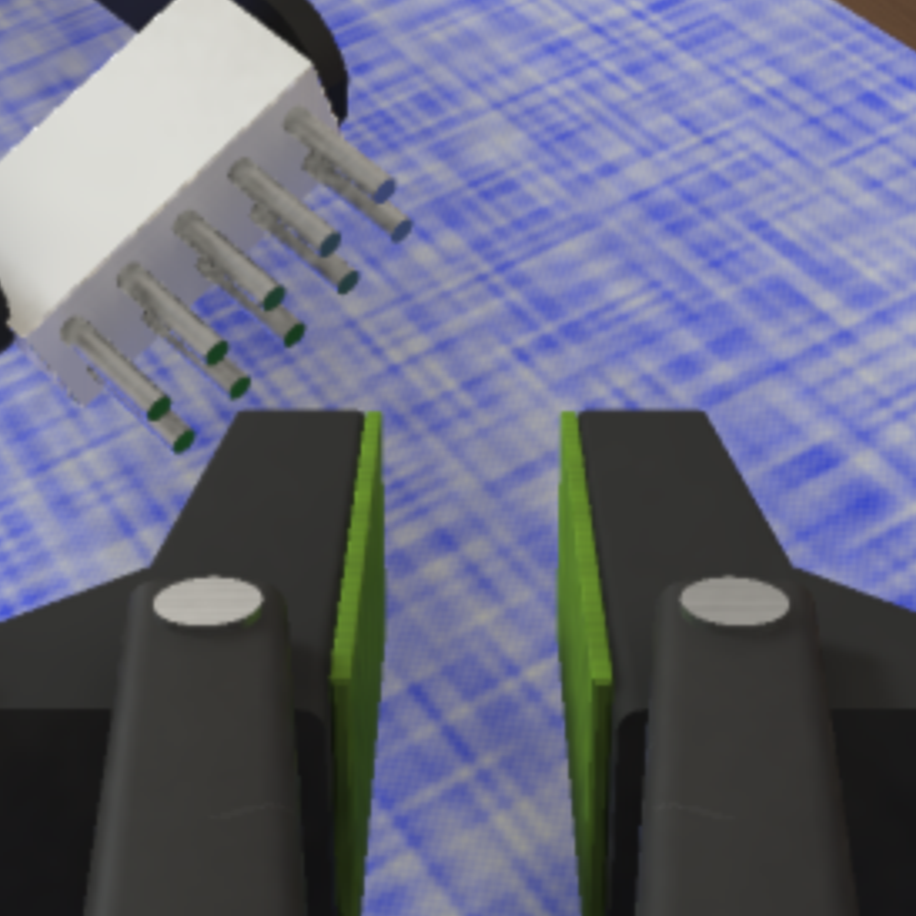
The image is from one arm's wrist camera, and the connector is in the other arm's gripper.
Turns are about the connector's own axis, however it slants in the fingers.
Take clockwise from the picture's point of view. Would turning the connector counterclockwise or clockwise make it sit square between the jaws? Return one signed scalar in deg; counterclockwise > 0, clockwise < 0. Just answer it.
-18
